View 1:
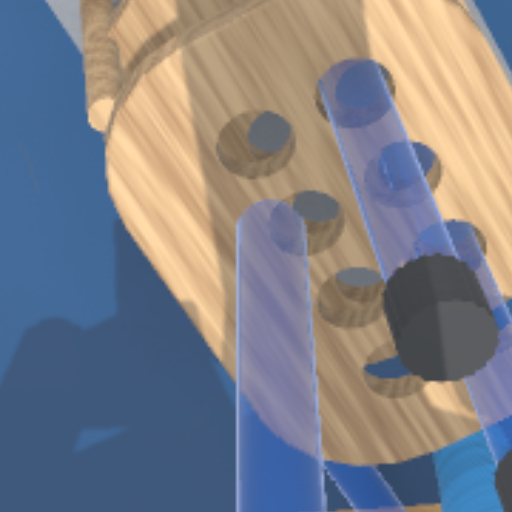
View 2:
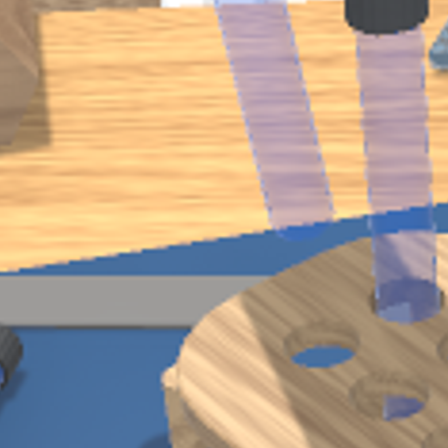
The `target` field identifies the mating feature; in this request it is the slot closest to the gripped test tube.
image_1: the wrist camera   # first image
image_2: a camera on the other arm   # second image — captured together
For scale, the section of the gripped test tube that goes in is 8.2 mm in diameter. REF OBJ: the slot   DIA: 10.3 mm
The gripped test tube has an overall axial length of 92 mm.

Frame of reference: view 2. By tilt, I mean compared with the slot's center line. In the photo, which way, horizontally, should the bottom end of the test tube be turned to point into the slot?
Left
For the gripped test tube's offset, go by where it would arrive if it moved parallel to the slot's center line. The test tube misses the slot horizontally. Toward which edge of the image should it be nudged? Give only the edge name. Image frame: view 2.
right
